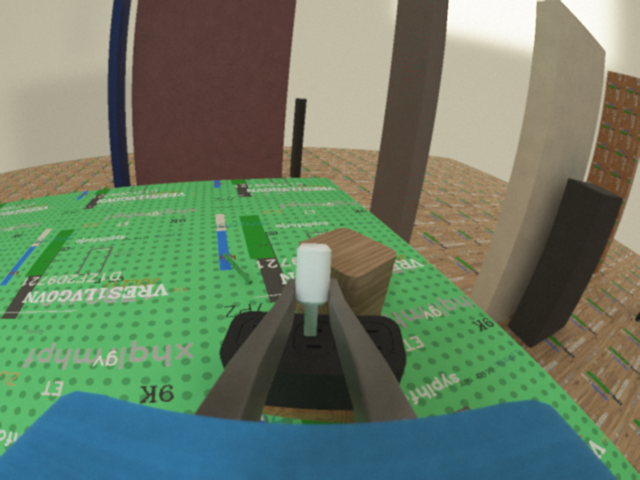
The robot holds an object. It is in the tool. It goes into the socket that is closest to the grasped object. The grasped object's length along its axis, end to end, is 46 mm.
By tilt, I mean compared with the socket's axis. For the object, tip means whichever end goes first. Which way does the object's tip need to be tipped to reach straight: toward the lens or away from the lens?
Away from the lens, by 24°.

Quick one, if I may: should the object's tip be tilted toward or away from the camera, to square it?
Away

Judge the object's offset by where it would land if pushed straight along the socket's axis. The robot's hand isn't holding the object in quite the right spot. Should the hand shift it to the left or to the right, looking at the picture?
It should shift it to the right.

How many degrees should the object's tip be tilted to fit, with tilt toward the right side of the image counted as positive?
3°
